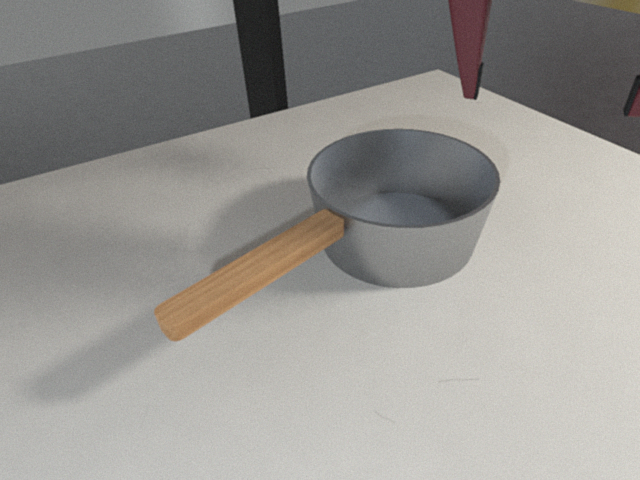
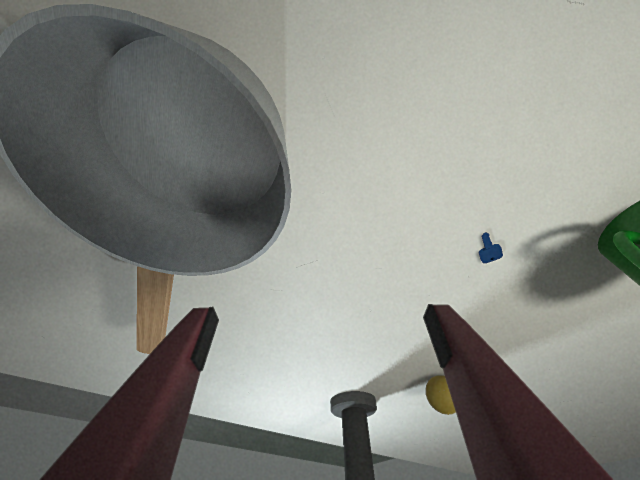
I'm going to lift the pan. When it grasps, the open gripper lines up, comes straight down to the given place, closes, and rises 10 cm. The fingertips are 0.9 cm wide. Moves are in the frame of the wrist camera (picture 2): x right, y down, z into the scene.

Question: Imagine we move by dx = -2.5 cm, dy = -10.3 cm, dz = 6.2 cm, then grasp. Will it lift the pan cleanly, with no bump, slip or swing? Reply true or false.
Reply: false

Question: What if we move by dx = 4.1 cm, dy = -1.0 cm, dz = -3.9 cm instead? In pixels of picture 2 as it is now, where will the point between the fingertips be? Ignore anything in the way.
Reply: (479, 311)

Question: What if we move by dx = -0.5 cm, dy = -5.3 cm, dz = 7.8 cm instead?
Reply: (314, 205)

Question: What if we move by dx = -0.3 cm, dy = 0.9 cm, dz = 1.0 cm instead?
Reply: (313, 326)

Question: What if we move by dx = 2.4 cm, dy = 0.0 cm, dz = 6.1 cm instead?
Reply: (358, 286)

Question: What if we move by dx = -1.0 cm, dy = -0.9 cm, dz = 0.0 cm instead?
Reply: (296, 290)

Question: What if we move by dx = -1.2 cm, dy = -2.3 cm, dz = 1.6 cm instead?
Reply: (294, 252)

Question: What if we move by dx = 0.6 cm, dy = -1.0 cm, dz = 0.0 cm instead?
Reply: (335, 287)

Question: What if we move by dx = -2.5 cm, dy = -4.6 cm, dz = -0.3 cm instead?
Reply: (255, 196)
